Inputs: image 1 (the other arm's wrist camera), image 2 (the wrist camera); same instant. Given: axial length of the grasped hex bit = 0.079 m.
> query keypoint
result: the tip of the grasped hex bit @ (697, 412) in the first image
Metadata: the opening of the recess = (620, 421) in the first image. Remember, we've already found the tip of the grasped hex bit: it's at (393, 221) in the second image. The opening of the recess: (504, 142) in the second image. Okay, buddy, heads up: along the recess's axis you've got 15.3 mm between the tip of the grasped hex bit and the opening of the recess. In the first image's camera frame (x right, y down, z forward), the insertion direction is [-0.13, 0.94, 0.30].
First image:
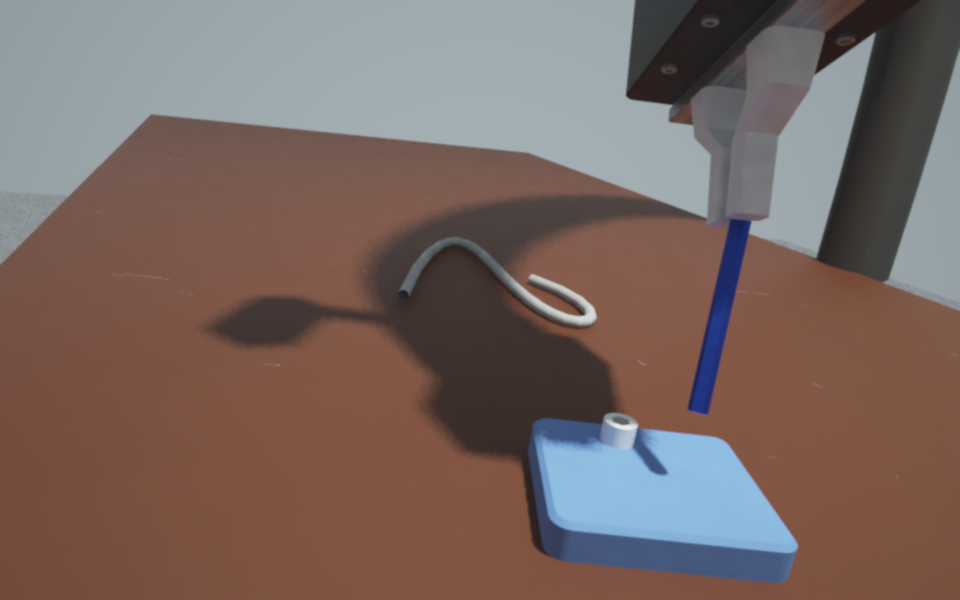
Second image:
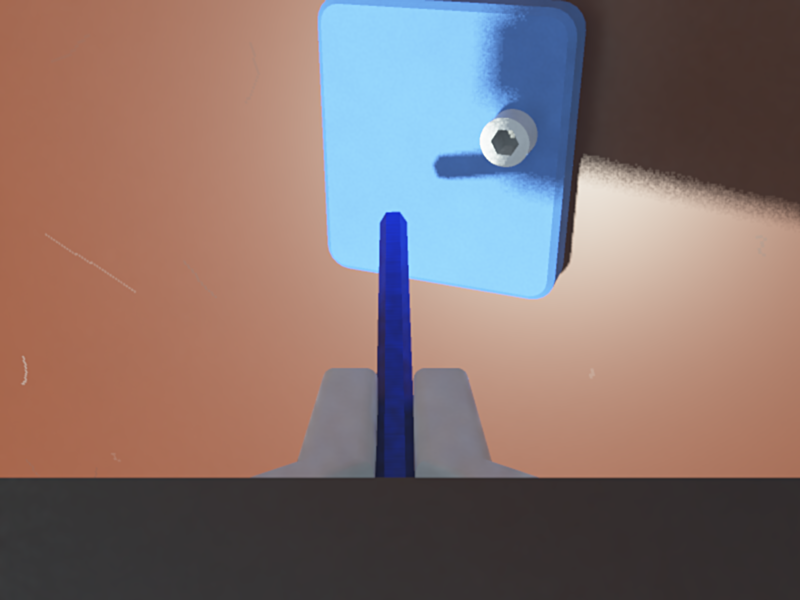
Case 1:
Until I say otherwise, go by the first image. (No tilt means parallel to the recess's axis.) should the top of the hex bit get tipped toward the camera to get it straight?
yes
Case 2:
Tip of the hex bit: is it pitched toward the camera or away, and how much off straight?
Toward, 23°
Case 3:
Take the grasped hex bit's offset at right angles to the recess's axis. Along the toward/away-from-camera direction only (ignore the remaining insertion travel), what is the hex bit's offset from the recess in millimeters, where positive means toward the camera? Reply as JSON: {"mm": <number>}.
{"mm": 13}
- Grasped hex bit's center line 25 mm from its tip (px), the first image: (716, 329)
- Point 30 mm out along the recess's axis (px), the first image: (639, 335)
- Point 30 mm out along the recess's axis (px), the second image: (462, 187)
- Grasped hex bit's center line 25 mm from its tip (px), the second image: (393, 285)
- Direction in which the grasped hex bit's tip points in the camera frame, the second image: [-0.01, -0.58, 0.82]
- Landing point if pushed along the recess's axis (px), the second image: (417, 198)
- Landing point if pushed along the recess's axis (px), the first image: (685, 458)
